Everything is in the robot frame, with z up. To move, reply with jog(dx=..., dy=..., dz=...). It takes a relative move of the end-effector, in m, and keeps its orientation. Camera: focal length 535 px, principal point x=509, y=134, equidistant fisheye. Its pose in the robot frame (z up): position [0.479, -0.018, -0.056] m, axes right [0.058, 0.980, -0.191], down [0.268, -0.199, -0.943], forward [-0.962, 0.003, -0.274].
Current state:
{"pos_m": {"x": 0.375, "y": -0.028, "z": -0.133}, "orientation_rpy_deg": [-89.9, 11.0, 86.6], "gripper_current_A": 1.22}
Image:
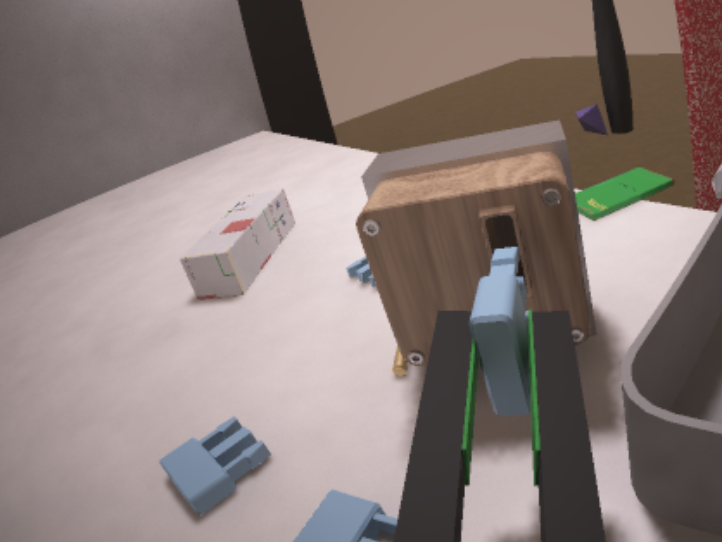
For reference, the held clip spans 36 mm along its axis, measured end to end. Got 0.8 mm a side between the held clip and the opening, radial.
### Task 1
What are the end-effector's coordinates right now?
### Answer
{"x": 0.375, "y": -0.028, "z": -0.133}
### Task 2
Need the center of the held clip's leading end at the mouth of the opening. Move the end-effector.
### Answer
jog(dx=-0.012, dy=-0.001, dz=0.002)
